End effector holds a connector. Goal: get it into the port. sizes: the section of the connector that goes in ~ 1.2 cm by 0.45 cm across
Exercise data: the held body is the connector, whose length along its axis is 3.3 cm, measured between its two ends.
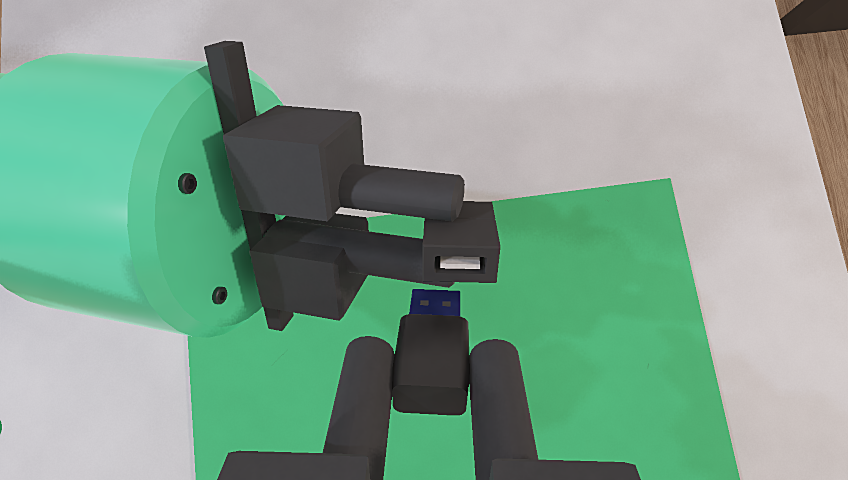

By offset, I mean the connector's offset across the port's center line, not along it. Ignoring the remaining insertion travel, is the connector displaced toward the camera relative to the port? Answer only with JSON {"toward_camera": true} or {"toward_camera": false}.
{"toward_camera": false}
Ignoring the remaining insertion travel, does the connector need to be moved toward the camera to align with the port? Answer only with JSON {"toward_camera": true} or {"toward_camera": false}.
{"toward_camera": true}
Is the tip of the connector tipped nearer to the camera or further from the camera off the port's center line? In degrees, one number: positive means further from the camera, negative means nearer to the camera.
1
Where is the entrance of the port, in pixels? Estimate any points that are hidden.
[460, 265]
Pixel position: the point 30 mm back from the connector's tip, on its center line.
[430, 389]
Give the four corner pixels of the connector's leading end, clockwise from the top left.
[412, 288], [460, 290], [459, 304], [412, 302]
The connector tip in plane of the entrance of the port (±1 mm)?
yes
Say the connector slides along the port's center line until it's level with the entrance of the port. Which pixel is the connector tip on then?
[436, 295]
